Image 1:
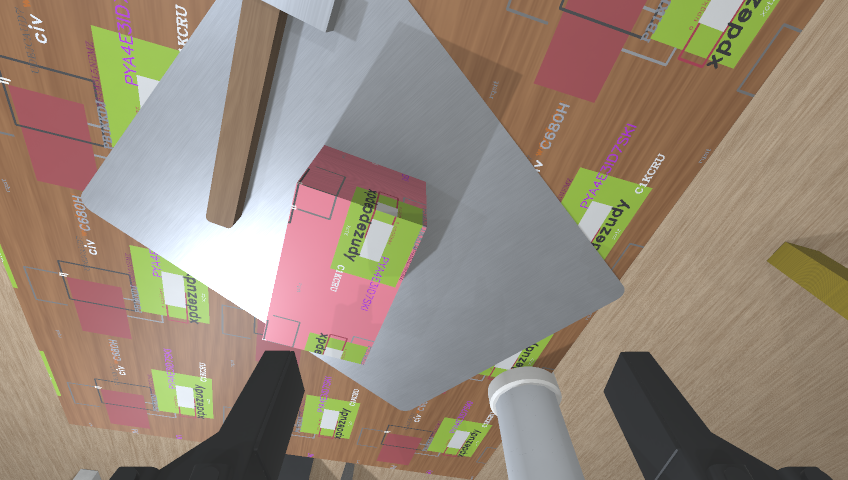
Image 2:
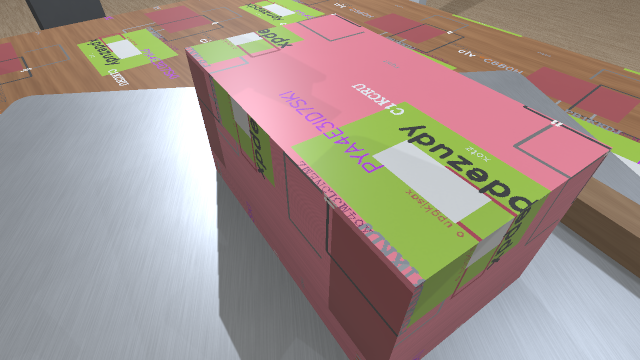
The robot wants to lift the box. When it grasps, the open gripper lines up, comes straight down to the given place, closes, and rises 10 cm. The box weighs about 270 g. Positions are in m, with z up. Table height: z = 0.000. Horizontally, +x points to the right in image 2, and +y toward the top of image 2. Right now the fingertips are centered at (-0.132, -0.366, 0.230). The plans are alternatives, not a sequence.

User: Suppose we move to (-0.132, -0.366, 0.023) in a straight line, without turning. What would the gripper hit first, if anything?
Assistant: Nothing

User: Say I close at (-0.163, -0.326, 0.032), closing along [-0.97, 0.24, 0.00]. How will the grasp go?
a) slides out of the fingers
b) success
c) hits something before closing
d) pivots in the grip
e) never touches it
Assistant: a

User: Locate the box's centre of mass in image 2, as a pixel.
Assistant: (350, 161)
